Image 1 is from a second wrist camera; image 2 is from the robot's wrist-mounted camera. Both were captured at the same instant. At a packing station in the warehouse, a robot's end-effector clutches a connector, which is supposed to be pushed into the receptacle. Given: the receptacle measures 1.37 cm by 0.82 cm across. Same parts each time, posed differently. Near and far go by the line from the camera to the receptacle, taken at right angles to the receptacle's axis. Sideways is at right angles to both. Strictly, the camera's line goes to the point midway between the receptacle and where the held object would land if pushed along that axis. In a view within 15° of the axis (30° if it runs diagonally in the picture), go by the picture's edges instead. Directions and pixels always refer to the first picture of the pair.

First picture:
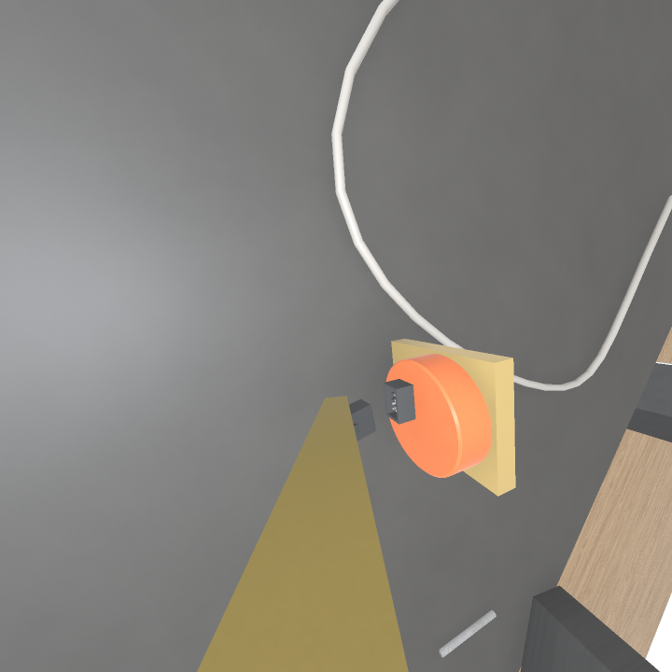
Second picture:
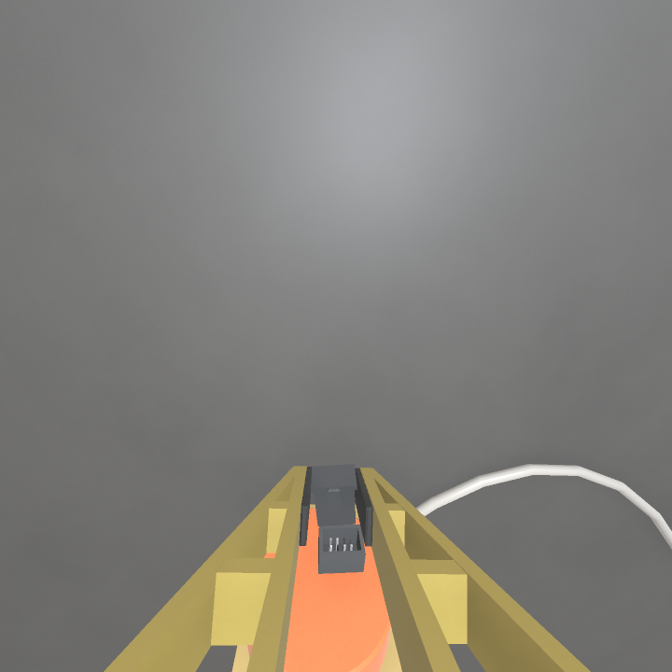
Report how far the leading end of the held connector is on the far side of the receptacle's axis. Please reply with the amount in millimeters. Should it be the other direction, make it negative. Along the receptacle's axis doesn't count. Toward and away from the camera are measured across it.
1.2

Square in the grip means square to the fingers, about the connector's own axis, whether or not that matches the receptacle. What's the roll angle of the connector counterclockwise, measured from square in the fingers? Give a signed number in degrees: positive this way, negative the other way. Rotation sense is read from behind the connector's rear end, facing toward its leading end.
0

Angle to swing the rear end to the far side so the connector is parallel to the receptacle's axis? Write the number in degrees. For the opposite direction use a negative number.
3

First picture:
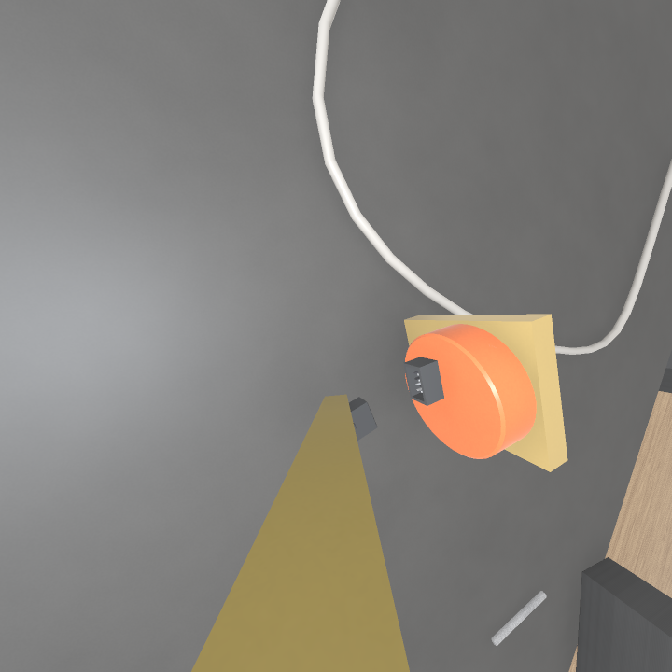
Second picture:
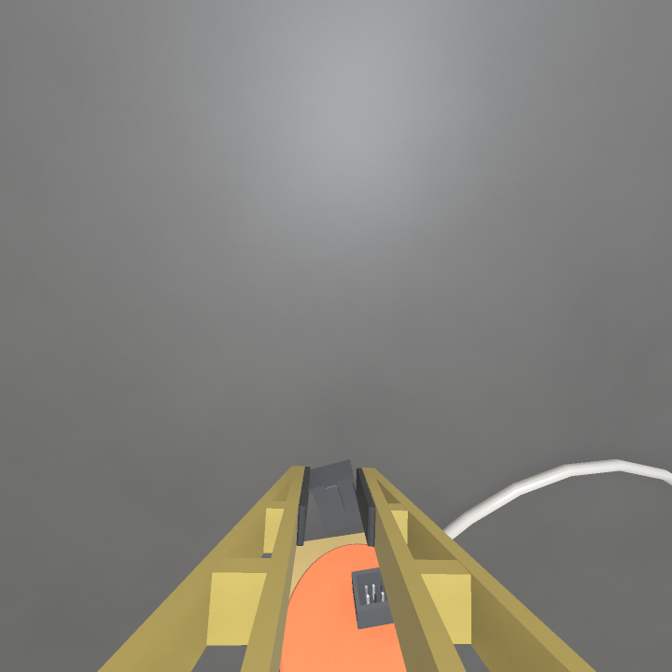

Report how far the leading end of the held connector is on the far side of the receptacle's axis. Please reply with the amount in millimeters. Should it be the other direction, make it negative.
14.1

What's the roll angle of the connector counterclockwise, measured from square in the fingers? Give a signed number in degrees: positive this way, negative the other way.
3

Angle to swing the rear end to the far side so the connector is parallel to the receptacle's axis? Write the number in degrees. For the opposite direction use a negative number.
-4

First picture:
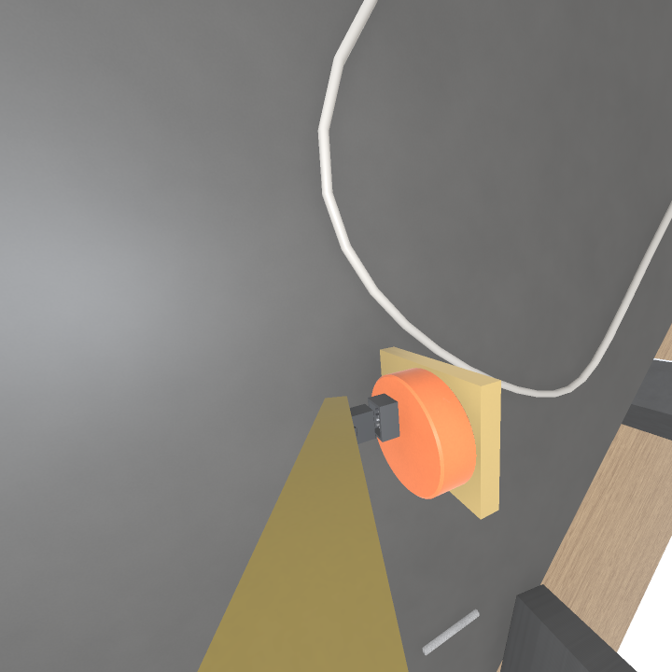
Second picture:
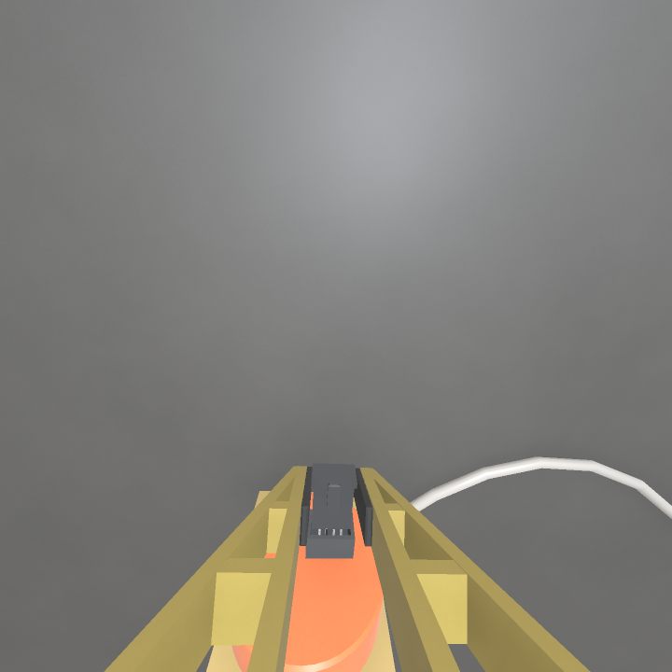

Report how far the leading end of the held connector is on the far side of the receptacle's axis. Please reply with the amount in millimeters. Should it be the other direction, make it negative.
0.0

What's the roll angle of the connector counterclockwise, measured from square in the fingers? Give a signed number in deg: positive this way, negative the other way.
0

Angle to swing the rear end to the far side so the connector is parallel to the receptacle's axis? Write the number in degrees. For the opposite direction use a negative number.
0

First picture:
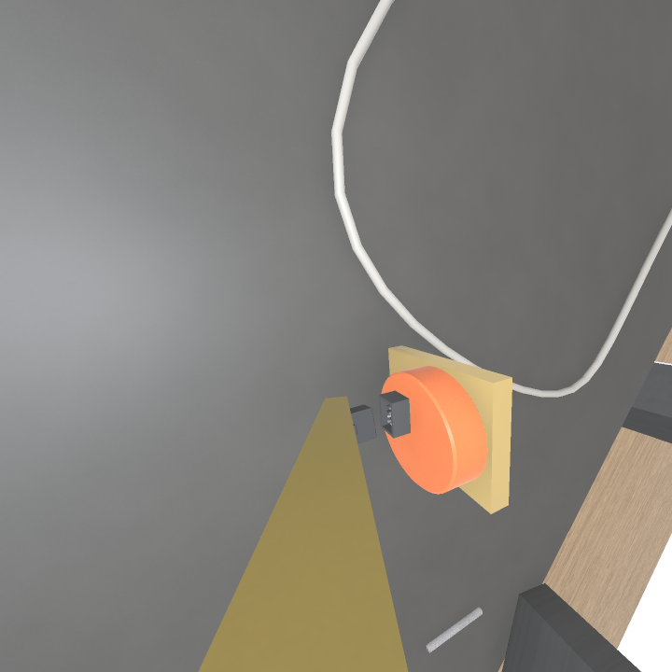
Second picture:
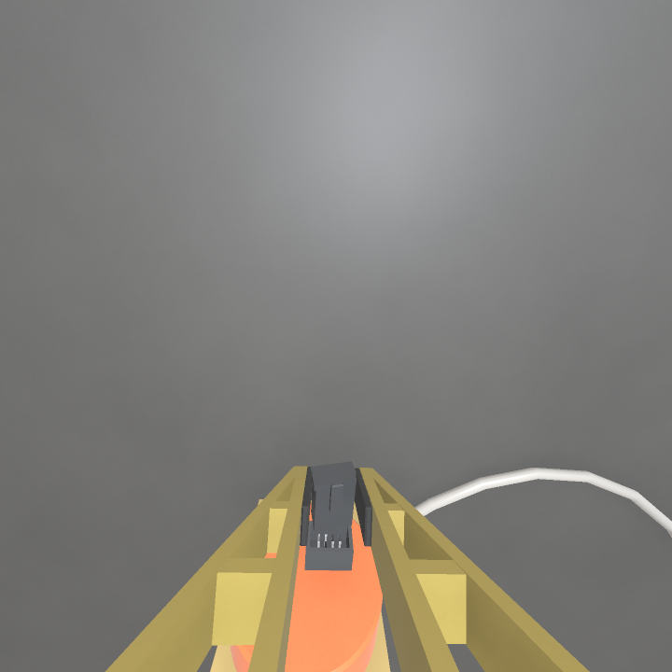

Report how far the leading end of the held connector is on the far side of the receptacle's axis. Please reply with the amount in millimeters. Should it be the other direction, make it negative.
0.0

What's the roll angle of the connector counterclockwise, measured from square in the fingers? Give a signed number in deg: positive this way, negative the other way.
12

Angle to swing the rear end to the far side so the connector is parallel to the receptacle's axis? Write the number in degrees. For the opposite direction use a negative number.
0

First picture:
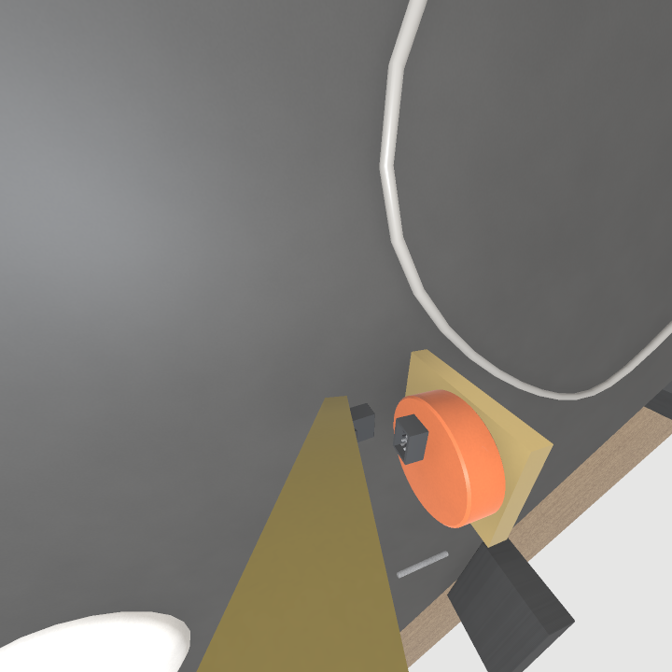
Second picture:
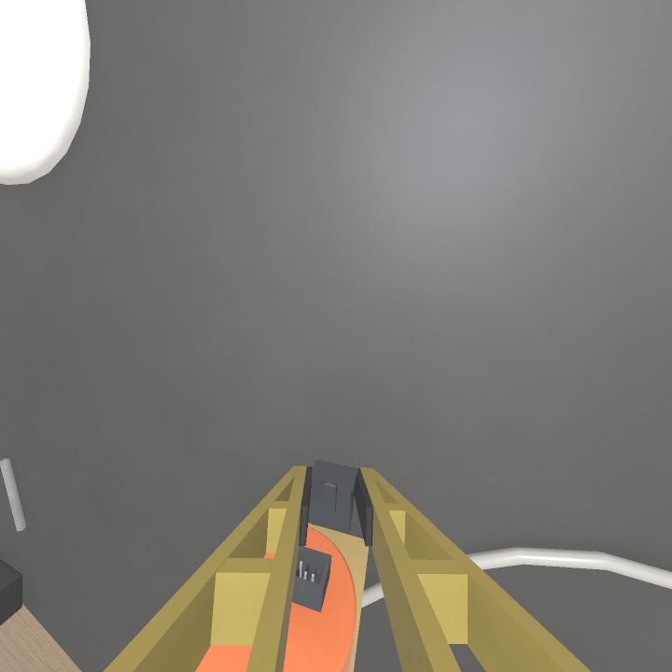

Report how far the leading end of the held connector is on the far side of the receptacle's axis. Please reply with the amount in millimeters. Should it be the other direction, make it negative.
1.1

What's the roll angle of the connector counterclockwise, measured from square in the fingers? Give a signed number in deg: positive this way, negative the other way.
-16

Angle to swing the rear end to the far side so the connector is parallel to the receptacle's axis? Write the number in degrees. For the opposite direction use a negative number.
1

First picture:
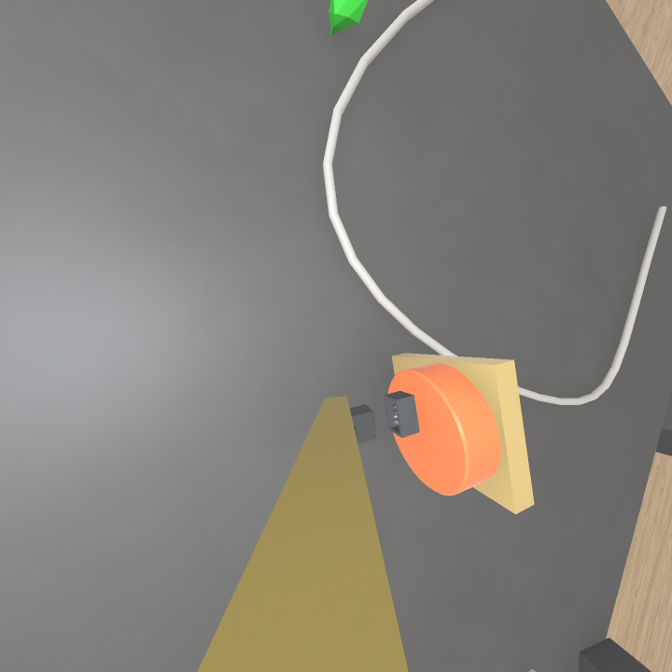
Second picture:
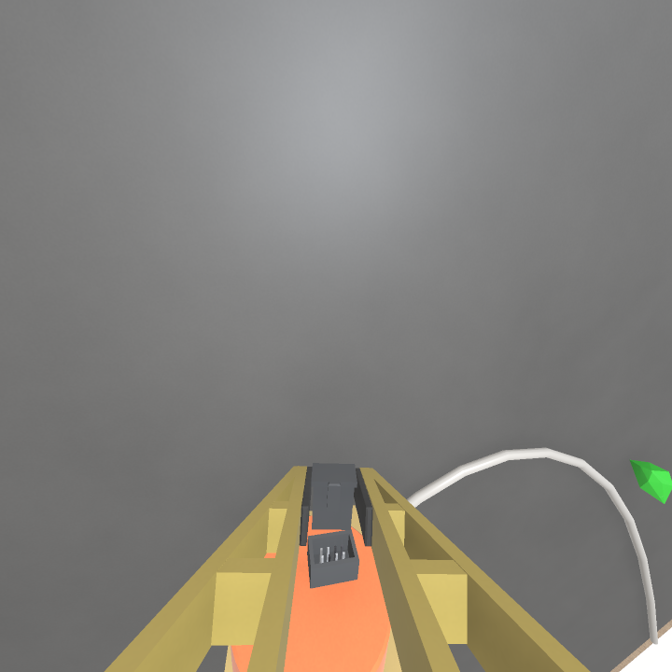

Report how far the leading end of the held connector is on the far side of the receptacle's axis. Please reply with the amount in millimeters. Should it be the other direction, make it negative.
2.8

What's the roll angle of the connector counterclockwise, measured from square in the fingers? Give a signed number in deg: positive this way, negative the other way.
0

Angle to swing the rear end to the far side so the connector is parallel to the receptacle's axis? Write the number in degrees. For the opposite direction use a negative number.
-1
